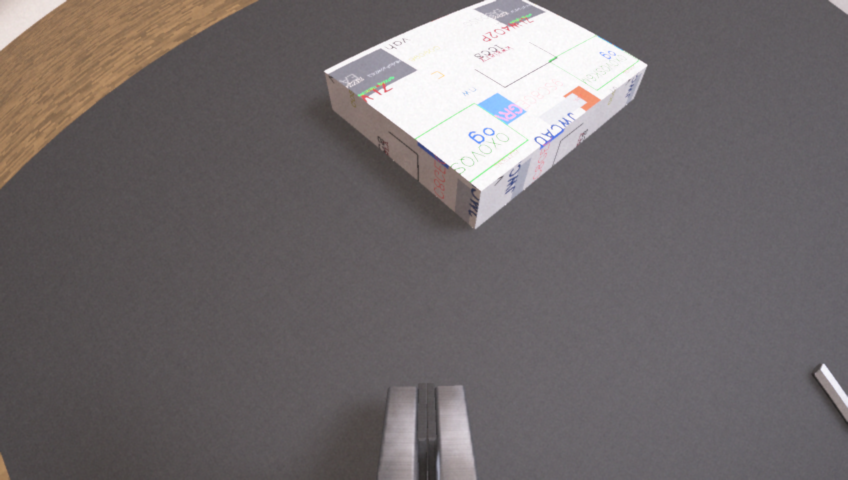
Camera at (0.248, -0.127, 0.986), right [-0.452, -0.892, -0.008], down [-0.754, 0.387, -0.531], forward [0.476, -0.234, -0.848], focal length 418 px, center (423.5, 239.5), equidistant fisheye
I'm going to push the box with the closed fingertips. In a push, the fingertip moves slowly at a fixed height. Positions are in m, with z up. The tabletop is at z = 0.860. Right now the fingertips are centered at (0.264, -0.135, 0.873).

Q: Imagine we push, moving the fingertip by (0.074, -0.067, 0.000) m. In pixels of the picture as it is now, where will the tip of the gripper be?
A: (493, 142)

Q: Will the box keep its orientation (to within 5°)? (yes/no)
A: yes

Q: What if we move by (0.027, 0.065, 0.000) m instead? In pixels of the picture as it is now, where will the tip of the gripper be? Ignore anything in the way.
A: (188, 406)
